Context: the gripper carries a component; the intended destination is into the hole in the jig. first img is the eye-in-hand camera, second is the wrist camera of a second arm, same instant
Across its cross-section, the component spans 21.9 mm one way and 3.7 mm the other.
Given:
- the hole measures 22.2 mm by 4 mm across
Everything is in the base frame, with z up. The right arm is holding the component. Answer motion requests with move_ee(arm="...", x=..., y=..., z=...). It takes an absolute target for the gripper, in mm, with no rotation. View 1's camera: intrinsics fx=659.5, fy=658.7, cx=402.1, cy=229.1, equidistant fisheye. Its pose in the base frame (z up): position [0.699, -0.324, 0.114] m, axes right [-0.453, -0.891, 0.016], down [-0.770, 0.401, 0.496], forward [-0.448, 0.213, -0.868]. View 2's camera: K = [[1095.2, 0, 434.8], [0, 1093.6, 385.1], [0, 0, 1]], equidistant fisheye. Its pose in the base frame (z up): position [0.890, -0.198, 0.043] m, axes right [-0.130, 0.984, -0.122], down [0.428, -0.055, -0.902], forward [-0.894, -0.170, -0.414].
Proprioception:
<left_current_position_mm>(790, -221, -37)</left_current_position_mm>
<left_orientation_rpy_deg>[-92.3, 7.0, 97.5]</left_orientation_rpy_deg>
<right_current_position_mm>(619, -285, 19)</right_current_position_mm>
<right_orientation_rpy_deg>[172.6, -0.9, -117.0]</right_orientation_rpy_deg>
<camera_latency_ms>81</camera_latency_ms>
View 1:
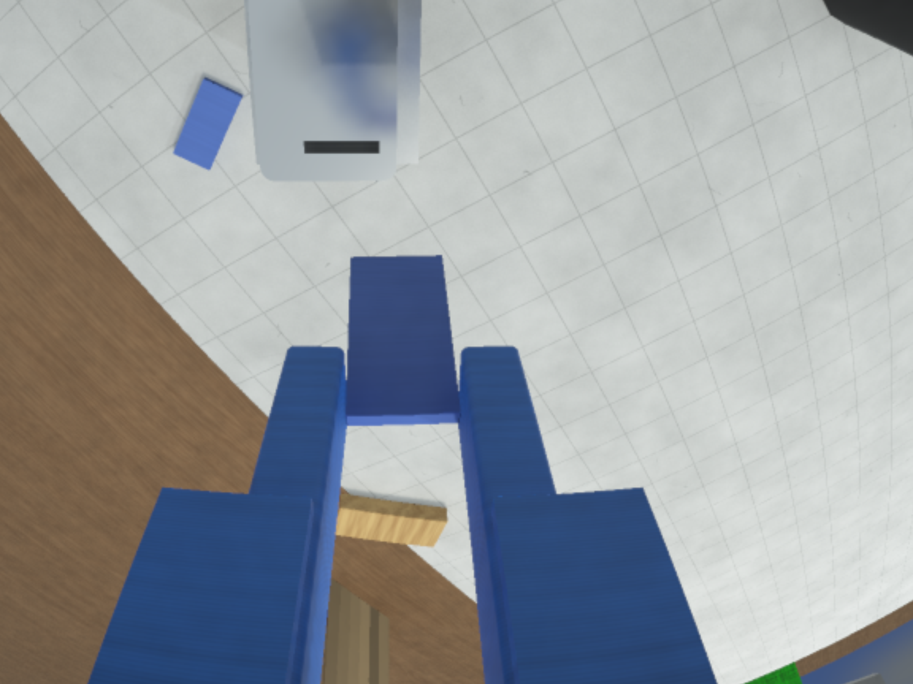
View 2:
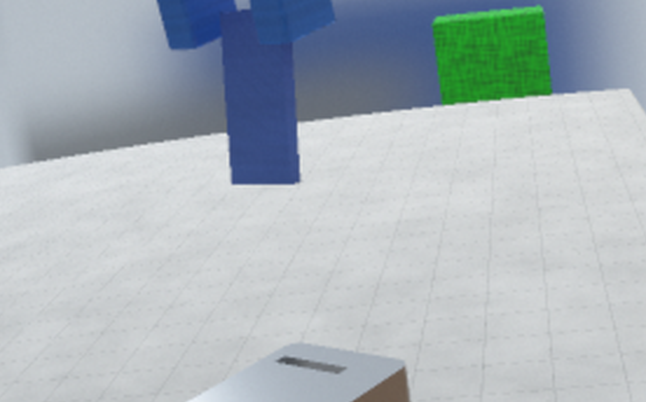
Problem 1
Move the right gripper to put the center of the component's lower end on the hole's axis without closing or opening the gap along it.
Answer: move_ee(arm="right", x=636, y=-276, z=19)
